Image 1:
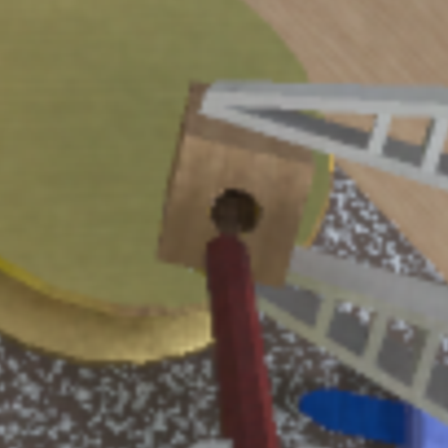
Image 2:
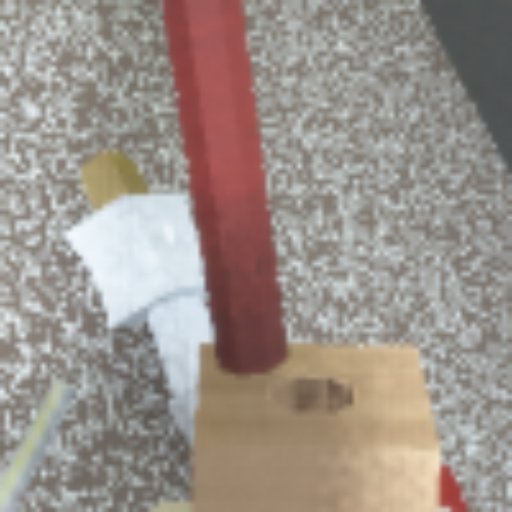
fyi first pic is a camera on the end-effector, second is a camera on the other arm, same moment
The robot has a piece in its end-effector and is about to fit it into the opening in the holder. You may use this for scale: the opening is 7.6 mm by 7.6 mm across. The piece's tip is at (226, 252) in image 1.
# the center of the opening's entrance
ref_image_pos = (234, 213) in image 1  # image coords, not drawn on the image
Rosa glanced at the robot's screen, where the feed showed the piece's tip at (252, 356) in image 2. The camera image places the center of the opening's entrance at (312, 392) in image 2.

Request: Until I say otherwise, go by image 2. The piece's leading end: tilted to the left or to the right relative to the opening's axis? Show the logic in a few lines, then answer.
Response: Leading end at (252, 356)
30 mm back along its center line: (208, 47)
If it were straight, that would be at (259, 35)
The difference has a component of 50.2 px to the left
At about 11.85 px/mm, that's 50.2 / 11.85 = 4.2 mm
Its rear end leans asin(4.2 / 30) = 8° that way, so its leading end points to the right
Answer: Right
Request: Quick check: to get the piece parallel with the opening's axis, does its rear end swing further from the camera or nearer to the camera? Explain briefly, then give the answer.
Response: If it were straight, the piece would be seen about 65° from end-on
It's seen about 60° from end-on
Its rear end leans 65 - 60 = 5° nearer to the camera, so its leading end points further from the camera
Answer: Further
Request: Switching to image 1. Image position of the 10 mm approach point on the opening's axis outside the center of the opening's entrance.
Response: (235, 232)
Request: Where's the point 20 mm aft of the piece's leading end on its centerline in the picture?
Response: (234, 316)
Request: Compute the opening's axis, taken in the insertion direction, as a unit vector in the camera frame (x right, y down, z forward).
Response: [-0.01, -0.25, 0.97]
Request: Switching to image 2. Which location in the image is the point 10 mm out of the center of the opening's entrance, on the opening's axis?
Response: (316, 291)
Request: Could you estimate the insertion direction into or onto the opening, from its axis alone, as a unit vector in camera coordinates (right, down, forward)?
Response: [-0.02, 0.94, 0.33]
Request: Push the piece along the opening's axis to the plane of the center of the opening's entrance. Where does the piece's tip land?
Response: (251, 390)
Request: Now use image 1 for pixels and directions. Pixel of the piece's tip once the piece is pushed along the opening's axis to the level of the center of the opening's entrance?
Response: (226, 246)
